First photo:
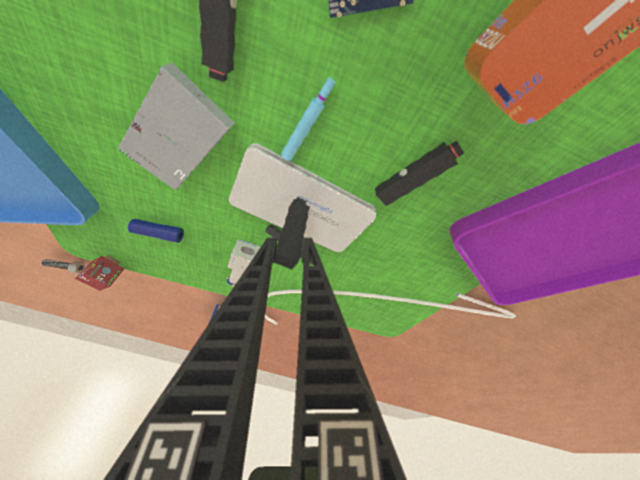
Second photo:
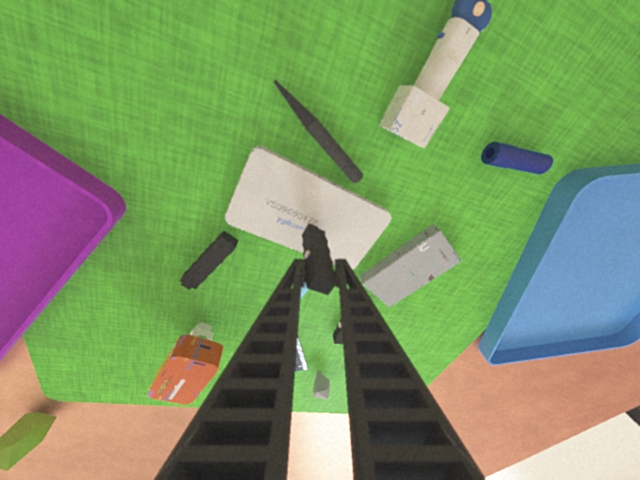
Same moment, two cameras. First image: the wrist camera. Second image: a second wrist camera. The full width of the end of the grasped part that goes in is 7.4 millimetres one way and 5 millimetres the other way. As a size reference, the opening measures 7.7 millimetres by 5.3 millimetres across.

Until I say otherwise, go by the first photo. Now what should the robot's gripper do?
It's lined up and straight, so push it straight in.
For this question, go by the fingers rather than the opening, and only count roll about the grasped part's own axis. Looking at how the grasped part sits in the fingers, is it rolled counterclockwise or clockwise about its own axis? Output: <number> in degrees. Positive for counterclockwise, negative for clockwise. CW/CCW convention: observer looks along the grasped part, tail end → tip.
-29
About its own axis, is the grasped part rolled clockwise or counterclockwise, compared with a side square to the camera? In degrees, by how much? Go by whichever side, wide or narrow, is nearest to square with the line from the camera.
Unclear from this view: somewhere between 36° clockwise and 7° clockwise. I'd look again from closer, or from another side.
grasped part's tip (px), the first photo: (300, 202)
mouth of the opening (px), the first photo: (300, 201)
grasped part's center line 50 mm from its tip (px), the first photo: (286, 257)
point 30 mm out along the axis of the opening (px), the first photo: (293, 231)
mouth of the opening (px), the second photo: (312, 228)
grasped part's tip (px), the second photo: (312, 229)
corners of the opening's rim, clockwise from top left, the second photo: (309, 223), (319, 227), (315, 233), (305, 229)
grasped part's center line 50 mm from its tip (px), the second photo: (321, 280)
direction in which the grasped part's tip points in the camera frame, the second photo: [-0.11, -0.52, 0.85]
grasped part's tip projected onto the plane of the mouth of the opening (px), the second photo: (312, 228)
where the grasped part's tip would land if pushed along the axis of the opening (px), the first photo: (300, 201)
